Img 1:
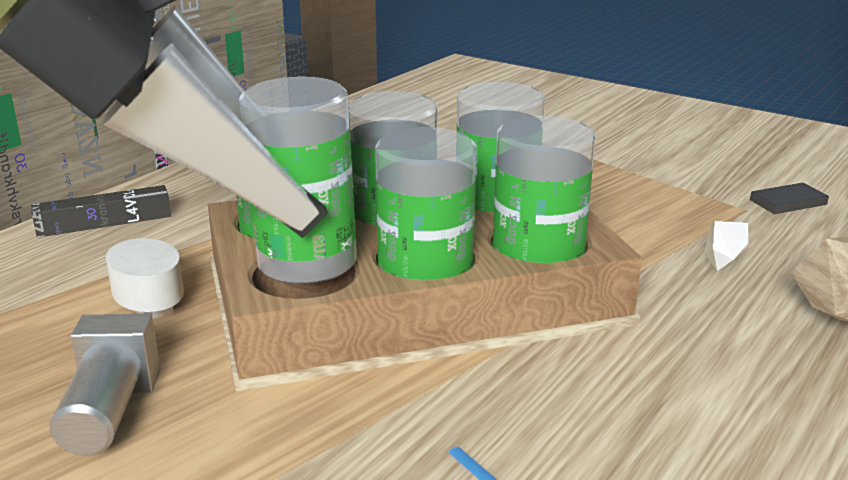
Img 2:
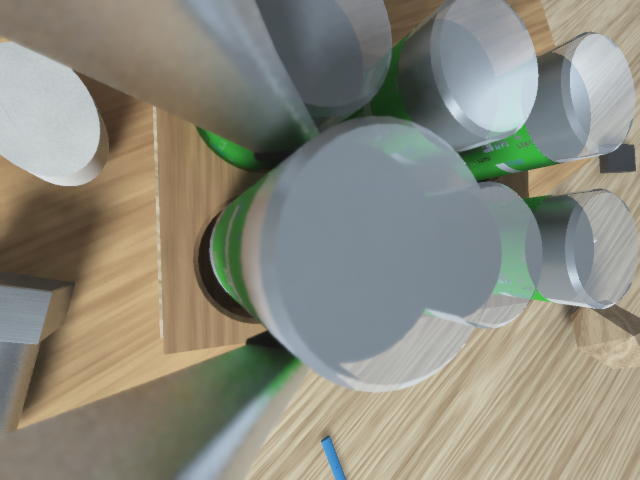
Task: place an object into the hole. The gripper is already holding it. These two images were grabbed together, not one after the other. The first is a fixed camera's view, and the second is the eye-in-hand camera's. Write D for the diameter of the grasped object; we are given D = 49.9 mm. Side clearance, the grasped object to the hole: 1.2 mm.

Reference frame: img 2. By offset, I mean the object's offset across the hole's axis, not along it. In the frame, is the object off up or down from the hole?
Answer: up
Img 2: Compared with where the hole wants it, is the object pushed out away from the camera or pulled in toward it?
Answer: Pushed out
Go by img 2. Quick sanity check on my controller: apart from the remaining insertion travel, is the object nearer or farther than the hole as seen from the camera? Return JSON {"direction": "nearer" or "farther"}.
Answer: {"direction": "farther"}
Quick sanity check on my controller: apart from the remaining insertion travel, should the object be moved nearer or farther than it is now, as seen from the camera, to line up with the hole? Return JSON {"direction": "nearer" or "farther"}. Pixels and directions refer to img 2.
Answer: {"direction": "nearer"}
